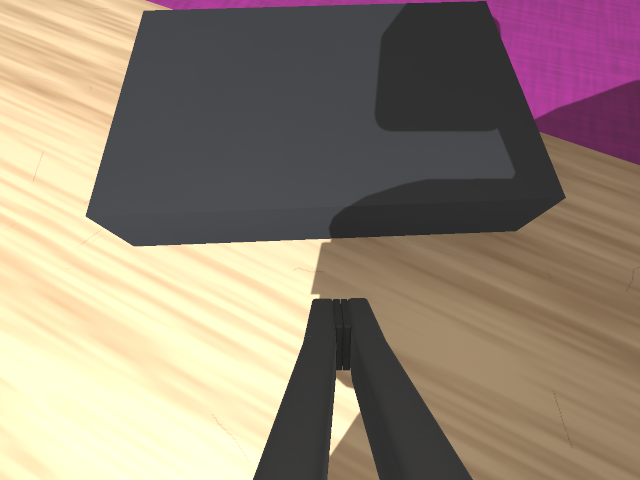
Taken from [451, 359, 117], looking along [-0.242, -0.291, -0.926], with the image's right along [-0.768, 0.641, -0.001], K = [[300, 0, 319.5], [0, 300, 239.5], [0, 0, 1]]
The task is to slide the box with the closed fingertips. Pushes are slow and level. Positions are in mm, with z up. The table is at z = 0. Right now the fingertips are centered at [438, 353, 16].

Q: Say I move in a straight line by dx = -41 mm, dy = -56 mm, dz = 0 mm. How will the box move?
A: It slides along with almost no turn.

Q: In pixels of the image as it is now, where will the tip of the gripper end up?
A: [325, 149]

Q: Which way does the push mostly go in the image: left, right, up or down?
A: up

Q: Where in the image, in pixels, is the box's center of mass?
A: [321, 115]
